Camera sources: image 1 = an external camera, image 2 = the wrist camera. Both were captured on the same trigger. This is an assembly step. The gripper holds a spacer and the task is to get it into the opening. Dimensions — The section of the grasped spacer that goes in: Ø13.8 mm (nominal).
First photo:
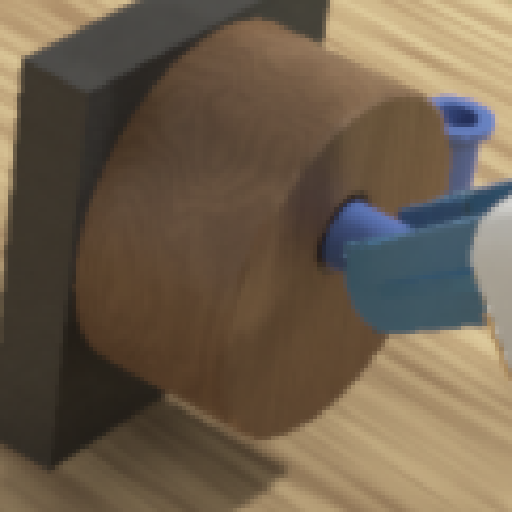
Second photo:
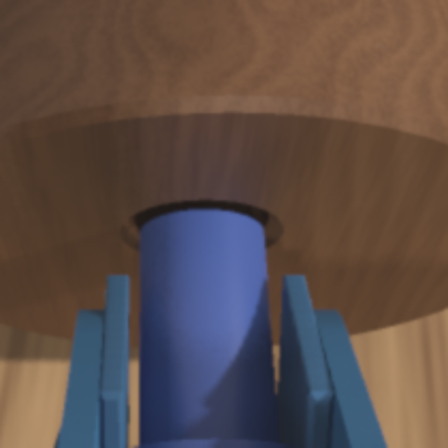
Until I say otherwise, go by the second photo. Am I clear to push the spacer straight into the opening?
Yes. It's lined up and straight, so guide it straight in.
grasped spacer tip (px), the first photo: [344, 234]
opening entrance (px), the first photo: [343, 233]
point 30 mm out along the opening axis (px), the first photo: [470, 297]
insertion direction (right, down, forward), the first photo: [-0.76, -0.45, 0.47]
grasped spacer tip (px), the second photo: [201, 234]
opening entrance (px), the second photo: [201, 233]
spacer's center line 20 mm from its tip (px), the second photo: [209, 436]
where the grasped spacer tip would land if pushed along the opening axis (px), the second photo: [201, 233]
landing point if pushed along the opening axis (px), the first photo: [343, 233]
